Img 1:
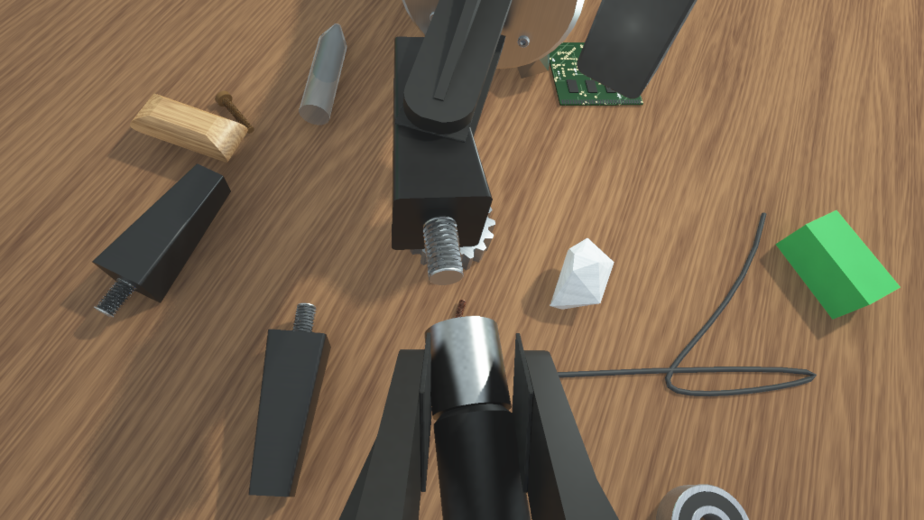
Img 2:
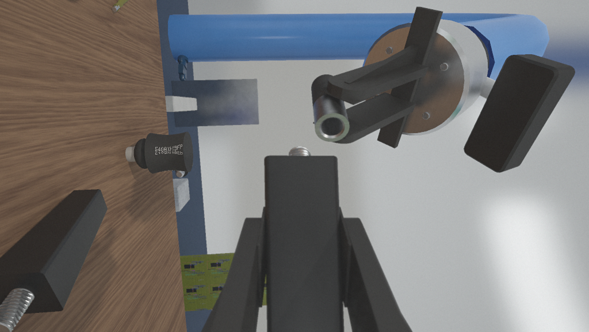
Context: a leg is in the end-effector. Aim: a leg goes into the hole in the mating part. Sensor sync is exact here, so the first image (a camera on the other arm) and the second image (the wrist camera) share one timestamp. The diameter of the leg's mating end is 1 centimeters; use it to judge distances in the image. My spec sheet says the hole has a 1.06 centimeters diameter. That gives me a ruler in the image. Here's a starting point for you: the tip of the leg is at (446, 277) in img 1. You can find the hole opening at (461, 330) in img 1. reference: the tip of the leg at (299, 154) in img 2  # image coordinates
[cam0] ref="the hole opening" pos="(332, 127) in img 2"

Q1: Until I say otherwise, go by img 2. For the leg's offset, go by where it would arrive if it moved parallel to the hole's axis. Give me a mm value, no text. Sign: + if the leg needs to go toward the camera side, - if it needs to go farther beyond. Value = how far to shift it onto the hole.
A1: -2.8
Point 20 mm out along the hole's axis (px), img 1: (450, 253)
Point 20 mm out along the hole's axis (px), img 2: (336, 154)
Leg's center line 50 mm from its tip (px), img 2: (302, 254)
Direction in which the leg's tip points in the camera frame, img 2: [0.00, -0.64, 0.77]
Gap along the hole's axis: 21.5 mm
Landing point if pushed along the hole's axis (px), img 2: (298, 126)
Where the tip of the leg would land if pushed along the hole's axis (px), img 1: (455, 353)
